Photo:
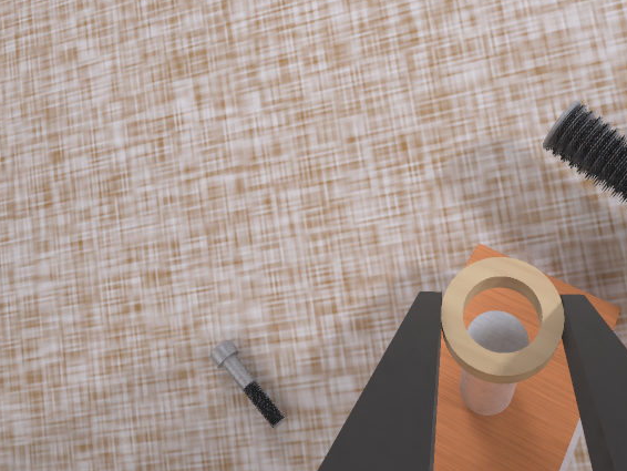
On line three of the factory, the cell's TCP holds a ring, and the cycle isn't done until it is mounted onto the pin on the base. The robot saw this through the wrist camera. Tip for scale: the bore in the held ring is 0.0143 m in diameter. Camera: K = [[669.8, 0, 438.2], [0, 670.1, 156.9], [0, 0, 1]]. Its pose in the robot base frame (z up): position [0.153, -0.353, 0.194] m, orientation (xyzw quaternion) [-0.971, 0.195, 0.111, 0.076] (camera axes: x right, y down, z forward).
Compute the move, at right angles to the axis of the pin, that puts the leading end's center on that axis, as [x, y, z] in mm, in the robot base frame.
[0.2, 0.2, -0.2]

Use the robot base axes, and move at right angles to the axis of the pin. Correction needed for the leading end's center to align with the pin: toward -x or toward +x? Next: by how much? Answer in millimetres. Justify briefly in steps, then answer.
Move to the right ≈ 0.1 mm, along [0.81, -0.58, -0.12]
Move away from the viewer ≈ 0.4 mm, along [0.43, 0.72, -0.55]
x: 0.1 × 0.81 + 0.4 × 0.43 = 0.3 mm
Answer: +x, 0.3 mm

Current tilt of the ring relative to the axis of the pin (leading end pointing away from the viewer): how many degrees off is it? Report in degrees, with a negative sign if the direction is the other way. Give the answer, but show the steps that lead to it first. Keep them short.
If it were straight, the ring would be seen about 24° from end-on
It's seen about 19° from end-on
Its tail end leans 24 - 19 = 5° toward the viewer, so its leading end points away from the viewer
Answer: 5

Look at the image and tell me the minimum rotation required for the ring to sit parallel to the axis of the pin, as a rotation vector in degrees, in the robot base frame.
[-3, 3, 0]

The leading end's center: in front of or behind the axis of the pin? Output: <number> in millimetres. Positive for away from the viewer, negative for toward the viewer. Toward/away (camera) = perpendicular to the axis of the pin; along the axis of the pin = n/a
-0.4

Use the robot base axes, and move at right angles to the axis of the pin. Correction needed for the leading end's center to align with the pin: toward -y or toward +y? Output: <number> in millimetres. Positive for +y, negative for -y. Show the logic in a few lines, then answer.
Move to the right ≈ 0.1 mm, along [0.81, -0.58, -0.12]
Move away from the viewer ≈ 0.4 mm, along [0.43, 0.72, -0.55]
y: 0.1 × -0.58 + 0.4 × 0.72 = 0.2 mm
Answer: 0.2

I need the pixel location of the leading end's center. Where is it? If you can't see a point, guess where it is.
(500, 323)

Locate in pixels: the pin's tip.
(497, 340)

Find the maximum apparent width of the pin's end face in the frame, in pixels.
64 px

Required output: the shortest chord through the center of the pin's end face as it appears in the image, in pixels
59 px

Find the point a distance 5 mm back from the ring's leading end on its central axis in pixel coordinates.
(502, 314)

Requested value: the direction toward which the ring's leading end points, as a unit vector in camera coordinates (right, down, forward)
[0.02, 0.54, 0.84]

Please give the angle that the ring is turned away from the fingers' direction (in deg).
50°

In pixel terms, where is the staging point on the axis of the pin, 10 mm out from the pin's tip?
(502, 319)

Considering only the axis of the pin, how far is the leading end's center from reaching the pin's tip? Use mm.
8.9 mm

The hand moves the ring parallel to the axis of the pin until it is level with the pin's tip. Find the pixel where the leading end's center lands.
(496, 341)
